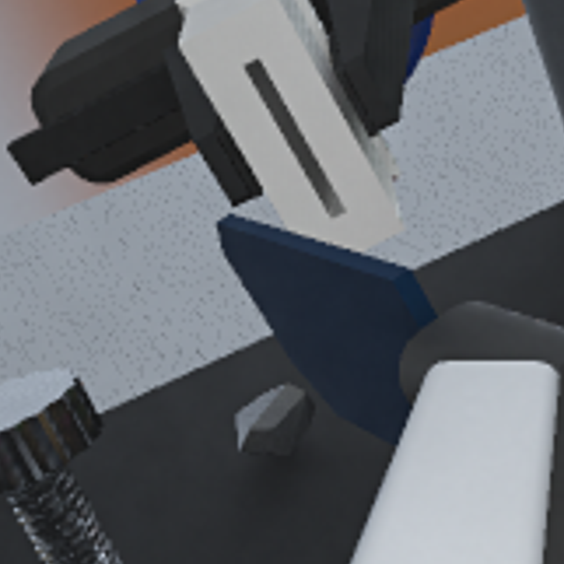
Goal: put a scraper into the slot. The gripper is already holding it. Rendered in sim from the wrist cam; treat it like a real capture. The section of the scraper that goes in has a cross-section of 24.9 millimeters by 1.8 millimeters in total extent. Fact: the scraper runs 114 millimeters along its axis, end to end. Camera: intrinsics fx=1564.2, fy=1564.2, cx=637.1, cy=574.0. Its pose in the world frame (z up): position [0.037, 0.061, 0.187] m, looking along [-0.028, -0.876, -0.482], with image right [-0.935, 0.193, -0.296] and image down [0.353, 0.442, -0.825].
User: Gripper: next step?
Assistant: Tilt the scraper's tail end 20° to the left and 8° toward the bottom of the picture, pivoting on its tip. Shift the scraper 5 mm to the right and 2 mm toward the top of the picture. Then push it straight in.
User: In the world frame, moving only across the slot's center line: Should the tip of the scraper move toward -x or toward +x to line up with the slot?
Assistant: -x
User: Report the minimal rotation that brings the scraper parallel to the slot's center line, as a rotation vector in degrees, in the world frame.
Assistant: [-2, -1, -21]
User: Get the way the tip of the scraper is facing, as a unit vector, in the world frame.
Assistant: [0.36, -0.93, 0.00]
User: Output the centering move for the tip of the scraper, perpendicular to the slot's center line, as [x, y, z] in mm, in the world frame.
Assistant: [-5.6, 0.0, 0.7]
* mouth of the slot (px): [296, 141]
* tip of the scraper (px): [261, 307]
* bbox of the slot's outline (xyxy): [242, 57, 346, 219]
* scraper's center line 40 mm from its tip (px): [402, 369]
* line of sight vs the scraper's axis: 20°
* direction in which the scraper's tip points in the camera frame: [-0.52, -0.28, 0.81]
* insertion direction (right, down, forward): [-0.20, -0.47, 0.86]
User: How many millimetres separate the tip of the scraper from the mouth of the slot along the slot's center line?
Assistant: Hard to tell when looking along the axis: probably 58 to 84 mm. A look from the side would help.
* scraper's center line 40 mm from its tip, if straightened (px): [259, 450]
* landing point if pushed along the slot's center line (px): [263, 158]
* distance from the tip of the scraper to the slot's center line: 6 mm
